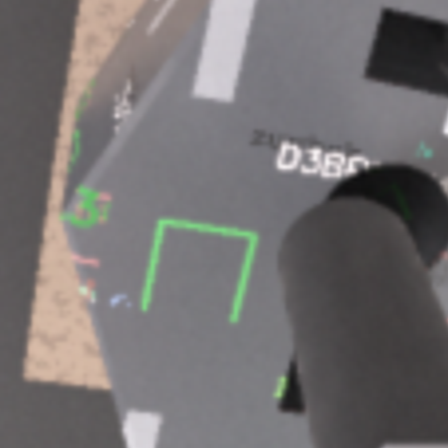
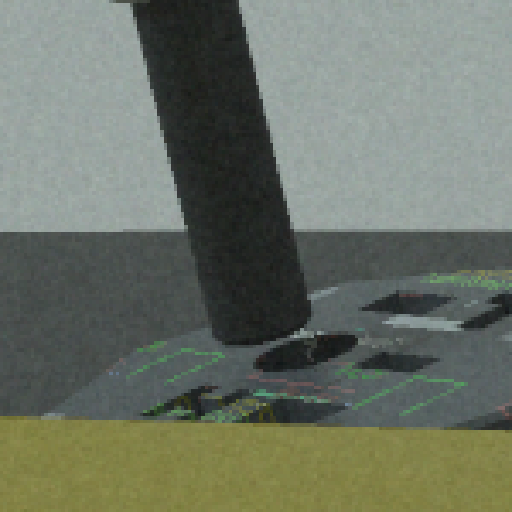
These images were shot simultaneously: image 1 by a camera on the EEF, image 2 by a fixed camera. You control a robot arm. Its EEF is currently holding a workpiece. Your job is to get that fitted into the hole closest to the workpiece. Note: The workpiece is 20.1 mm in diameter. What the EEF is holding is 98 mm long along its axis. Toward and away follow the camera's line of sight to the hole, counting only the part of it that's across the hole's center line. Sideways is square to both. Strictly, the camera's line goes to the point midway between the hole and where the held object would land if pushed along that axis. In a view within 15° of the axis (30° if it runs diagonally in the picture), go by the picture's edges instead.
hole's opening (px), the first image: (386, 226)
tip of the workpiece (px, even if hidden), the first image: (344, 255)
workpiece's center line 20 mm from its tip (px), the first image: (364, 318)
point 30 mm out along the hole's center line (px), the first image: (426, 324)
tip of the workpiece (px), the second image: (264, 333)
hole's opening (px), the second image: (305, 352)
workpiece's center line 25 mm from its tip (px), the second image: (234, 210)
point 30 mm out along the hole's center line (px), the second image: (268, 205)
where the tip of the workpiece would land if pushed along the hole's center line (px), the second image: (270, 357)
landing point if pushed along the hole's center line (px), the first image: (339, 241)

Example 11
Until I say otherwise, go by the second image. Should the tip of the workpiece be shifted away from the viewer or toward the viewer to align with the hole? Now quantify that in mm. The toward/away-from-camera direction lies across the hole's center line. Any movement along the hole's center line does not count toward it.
toward, 3 mm

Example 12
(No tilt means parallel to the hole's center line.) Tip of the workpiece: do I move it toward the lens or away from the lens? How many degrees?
Away from the lens, 2°
